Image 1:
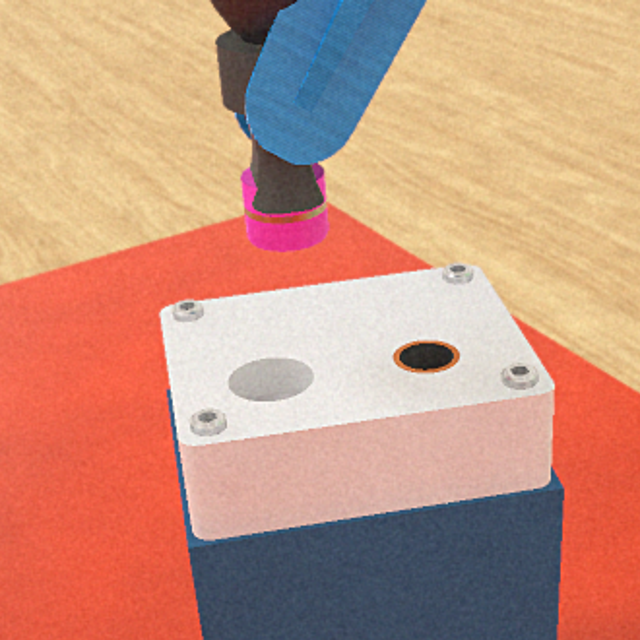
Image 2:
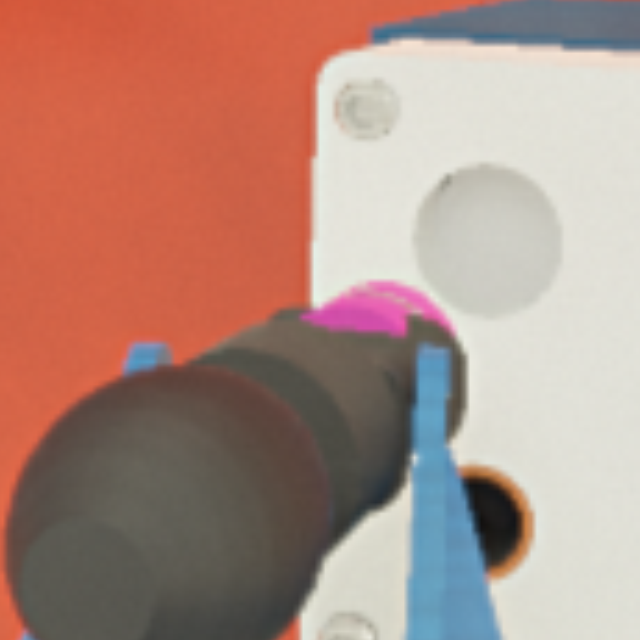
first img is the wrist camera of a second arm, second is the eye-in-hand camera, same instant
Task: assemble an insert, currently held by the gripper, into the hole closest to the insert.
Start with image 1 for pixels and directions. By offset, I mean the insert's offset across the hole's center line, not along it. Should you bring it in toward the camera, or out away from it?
Out away from it

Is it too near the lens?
Yes

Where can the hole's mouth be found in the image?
(270, 379)

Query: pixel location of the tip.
(288, 235)

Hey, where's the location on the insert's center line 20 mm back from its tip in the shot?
(277, 118)

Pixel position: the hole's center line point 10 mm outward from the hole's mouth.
(265, 330)

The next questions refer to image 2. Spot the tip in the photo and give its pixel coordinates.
(387, 357)

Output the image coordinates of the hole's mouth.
(487, 241)

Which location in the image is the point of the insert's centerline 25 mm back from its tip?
(284, 437)

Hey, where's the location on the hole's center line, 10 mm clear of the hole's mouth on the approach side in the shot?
(461, 259)

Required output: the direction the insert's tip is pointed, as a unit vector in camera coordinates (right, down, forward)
[0.18, -0.06, 0.98]

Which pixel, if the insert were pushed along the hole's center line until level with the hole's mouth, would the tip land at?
(471, 292)

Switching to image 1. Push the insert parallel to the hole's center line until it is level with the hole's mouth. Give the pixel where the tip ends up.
(301, 378)
